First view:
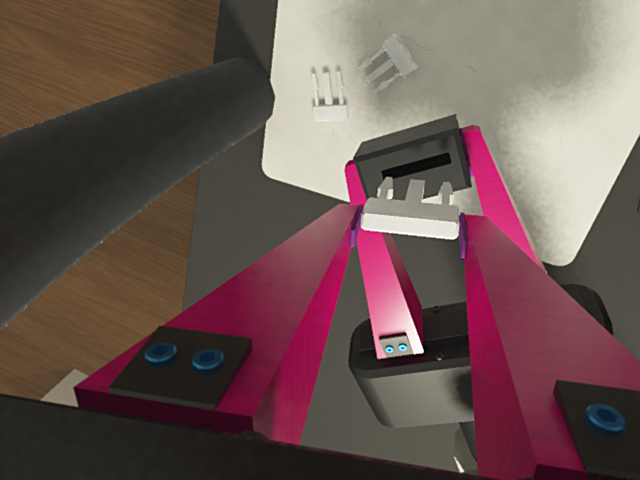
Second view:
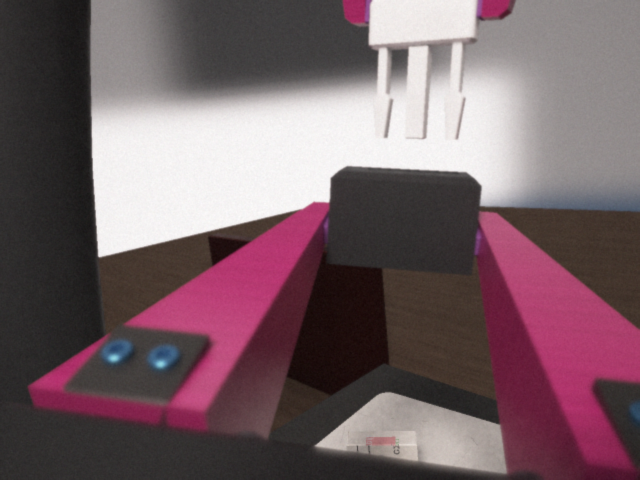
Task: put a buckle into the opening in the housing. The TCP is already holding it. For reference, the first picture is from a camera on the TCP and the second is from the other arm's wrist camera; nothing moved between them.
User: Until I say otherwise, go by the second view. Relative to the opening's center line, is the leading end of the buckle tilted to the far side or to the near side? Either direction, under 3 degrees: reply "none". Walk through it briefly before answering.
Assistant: Leading end at (415, 139)
30 mm back along its center line: (421, 42)
If it were straight, that would be at (423, 42)
The difference has a component of 0.1 px to the far side
At about 0.52 px/mm, that's 0.1 / 0.52 = 0.2 mm
Its back end leans asin(0.2 / 30) = 0° that way
=> none

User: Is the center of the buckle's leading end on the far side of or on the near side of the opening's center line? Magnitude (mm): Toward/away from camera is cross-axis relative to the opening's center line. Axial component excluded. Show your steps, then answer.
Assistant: The second view: leading end at (415, 139), opening at (412, 170)
The first view: leading end at (417, 184), opening at (415, 167)
Let g be the gap along the axis, d the offset away from the second view's camera, and s the offset to the right in the second view
s ≈ 0.0 mm
In the second view it looks 10.5 mm out along the axis: 1.0 g + 0.08 d = 10.5
In the first view it looks 7.4 mm out along the axis: 0.29 g - 0.88 d - 0.37 s = 7.4
Solving: g = 10.9 mm, d = -4.8 mm
=> 4.8 mm to the near side

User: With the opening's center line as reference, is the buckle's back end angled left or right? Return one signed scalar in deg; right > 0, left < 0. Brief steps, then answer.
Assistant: Leading end at (415, 139)
30 mm back along its center line: (421, 42)
If it were straight, that would be at (423, 42)
The difference has a component of 2.4 px left
At about 3.2 px/mm, that's 2.4 / 3.2 = 0.7 mm
Its back end leans asin(0.7 / 30) = 1° that way, so its leading end points right
=> -1

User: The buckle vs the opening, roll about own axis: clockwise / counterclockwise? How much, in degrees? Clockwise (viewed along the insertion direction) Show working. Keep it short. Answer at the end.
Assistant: Across its leading end, its midline runs from (377, 138) to (456, 140)
Matched to the opening, that would run from (374, 138) to (458, 139)
So it's rolled about 20° clockwise
=> 20 degrees clockwise
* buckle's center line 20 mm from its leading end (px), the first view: (413, 201)
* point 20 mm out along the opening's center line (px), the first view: (413, 181)
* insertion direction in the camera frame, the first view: [0.22, -0.44, 0.87]
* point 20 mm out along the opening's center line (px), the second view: (417, 111)
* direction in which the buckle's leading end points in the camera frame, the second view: [-0.01, 0.97, 0.23]
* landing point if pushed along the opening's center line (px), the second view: (412, 172)
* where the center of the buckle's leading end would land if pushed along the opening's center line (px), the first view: (418, 177)

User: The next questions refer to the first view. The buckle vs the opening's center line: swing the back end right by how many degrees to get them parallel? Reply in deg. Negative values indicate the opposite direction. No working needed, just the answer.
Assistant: 1
